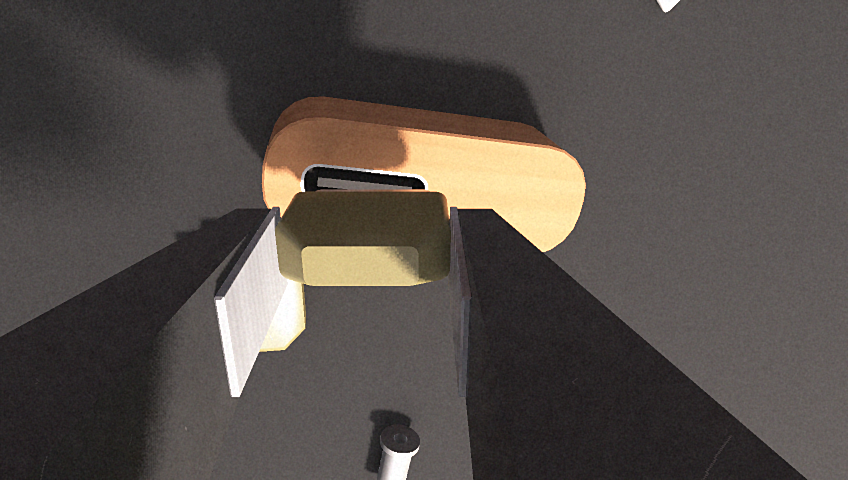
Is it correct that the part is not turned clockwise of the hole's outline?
Yes

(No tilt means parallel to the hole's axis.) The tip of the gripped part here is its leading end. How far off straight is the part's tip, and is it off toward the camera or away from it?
2°, away from the camera

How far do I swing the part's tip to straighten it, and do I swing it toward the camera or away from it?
2°, toward the camera

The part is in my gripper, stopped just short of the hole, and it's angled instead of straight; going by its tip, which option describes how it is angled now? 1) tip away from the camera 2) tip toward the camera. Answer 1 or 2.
1

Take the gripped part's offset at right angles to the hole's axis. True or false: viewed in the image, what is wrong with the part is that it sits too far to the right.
True

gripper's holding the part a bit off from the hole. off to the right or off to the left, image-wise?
to the right

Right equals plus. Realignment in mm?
-1.0 mm

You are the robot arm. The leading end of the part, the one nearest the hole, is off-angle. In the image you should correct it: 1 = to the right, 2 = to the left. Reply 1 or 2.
2

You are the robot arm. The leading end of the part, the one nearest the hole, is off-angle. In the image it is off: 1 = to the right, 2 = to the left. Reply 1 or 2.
1
